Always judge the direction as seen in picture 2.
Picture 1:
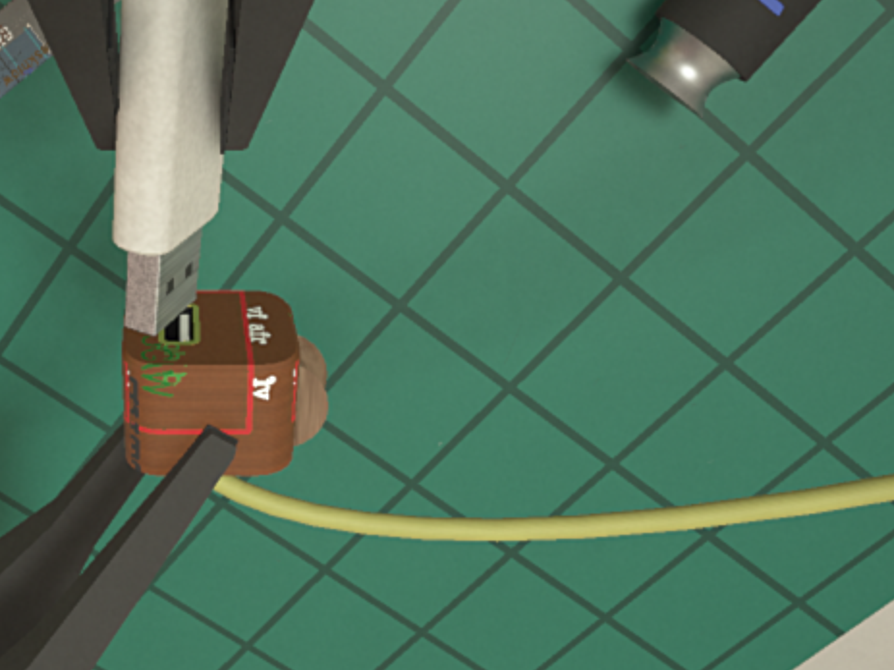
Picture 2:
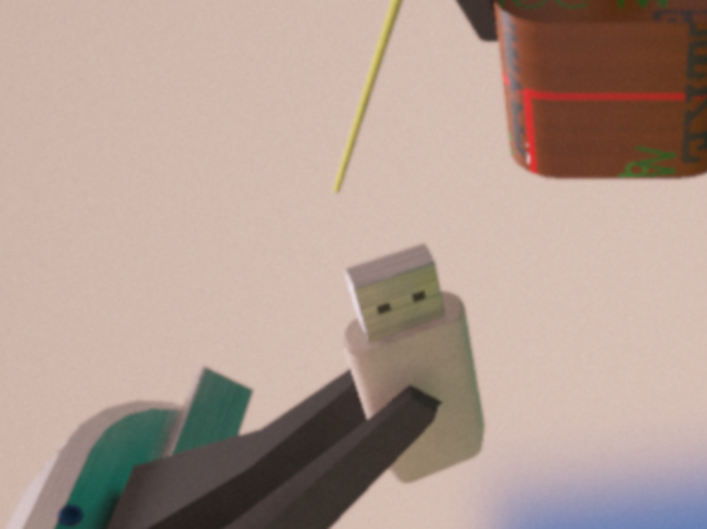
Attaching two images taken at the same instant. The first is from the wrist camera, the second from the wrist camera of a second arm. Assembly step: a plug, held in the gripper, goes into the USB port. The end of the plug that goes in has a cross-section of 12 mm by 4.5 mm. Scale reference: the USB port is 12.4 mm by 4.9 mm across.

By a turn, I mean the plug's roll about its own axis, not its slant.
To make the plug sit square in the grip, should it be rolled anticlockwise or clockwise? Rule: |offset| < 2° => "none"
clockwise
